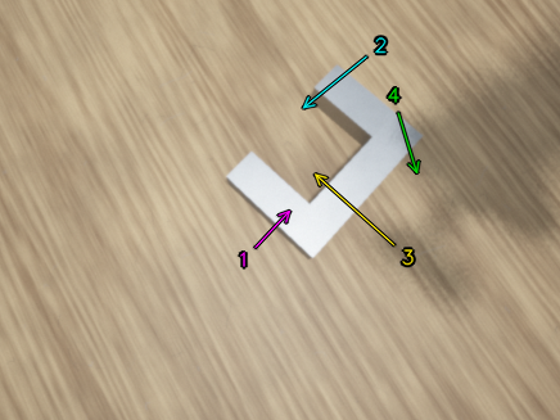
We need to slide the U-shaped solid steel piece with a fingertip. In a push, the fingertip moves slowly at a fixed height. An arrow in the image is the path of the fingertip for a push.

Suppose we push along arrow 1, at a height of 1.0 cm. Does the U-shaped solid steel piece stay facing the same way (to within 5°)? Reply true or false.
true
